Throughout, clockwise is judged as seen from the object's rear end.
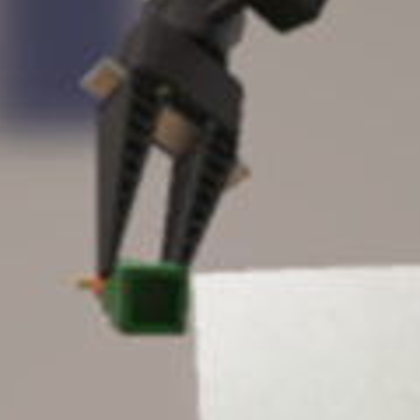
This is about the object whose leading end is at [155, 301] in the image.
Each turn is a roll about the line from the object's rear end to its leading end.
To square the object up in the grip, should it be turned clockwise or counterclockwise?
counterclockwise
